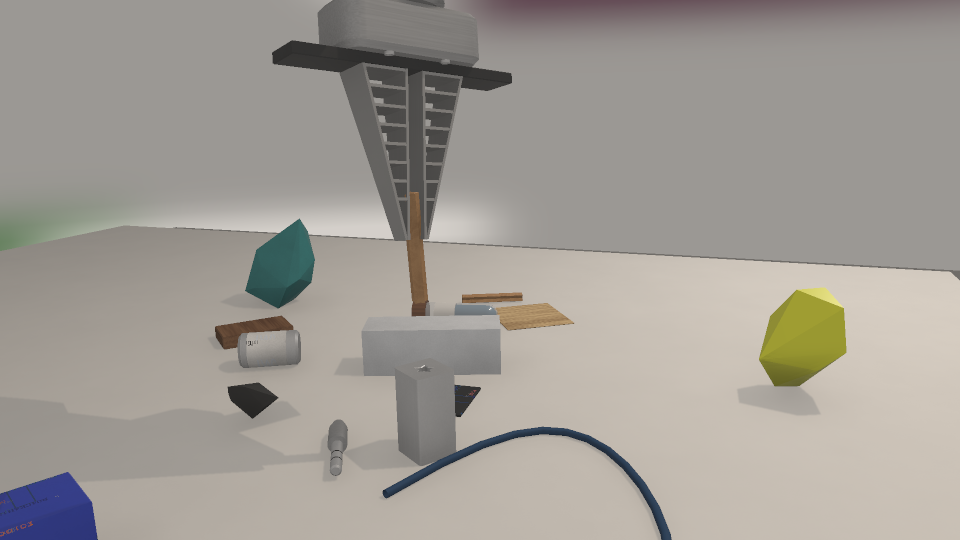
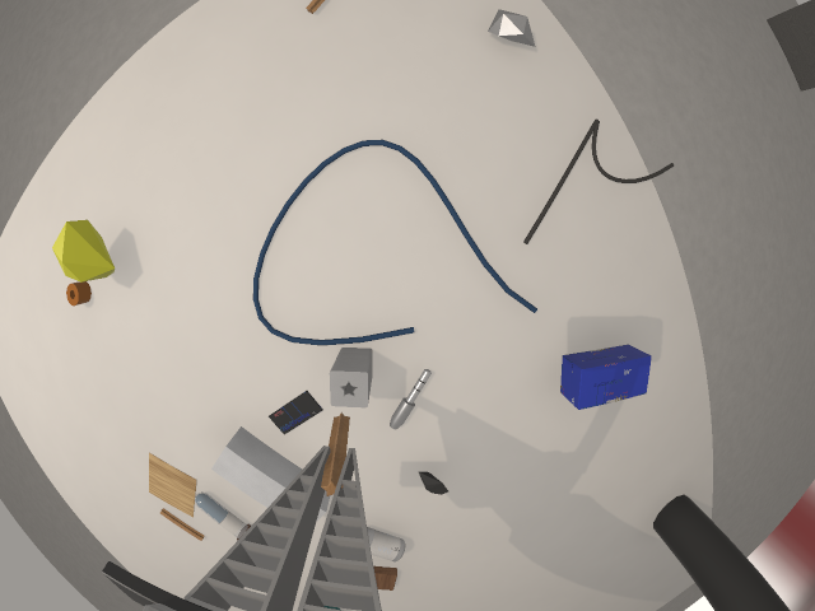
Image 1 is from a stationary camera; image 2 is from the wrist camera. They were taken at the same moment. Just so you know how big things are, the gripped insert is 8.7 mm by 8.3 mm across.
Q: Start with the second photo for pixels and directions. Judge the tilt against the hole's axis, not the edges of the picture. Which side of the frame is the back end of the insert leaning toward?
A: Right
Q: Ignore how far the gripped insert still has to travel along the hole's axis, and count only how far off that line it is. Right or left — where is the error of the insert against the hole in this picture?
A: Right
